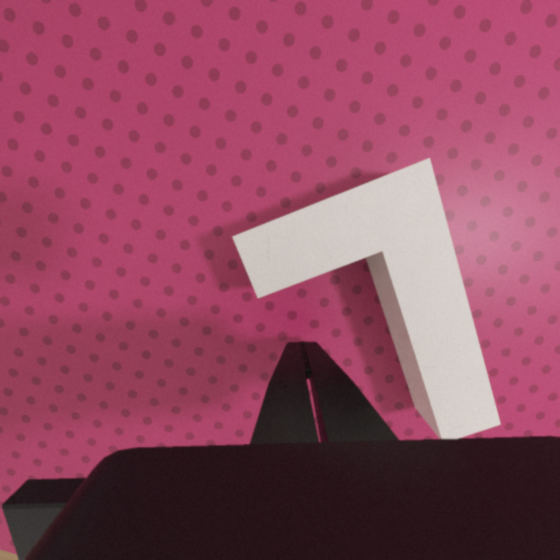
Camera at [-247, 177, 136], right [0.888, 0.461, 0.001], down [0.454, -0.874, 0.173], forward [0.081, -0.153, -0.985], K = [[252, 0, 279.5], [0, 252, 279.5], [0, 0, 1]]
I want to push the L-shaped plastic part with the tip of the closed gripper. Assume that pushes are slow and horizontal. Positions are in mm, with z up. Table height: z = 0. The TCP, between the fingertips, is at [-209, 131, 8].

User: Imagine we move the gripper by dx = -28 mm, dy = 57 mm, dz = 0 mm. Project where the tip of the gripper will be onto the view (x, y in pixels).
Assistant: [305, 224]

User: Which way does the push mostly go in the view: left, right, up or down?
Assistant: up

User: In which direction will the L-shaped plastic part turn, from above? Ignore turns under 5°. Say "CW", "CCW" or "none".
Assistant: CW
